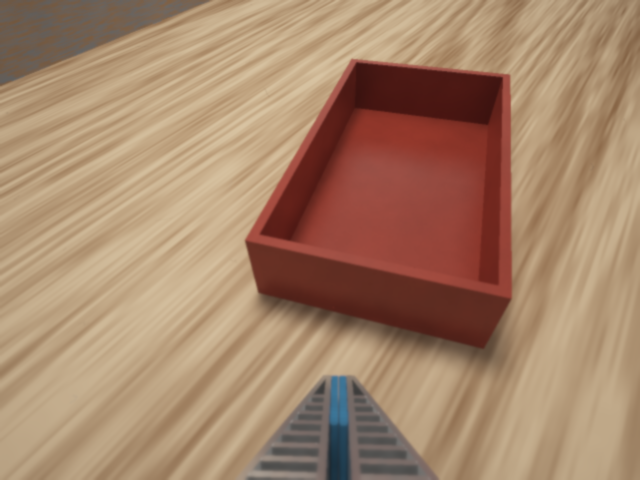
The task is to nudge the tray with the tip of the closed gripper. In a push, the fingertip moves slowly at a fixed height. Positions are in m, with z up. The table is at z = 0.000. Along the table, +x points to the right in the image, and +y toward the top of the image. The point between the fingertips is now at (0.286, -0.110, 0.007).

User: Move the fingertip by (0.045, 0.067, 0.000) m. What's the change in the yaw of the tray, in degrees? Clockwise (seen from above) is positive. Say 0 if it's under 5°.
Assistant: -15
